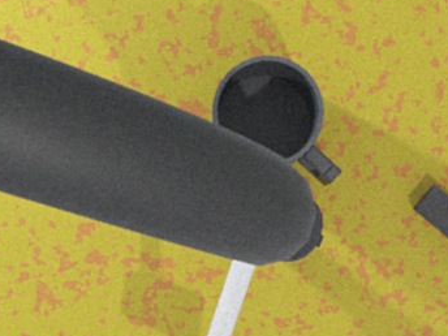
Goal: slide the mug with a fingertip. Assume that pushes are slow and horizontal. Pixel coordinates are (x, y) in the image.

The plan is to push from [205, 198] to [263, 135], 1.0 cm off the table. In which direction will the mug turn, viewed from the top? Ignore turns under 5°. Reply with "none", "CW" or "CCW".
none
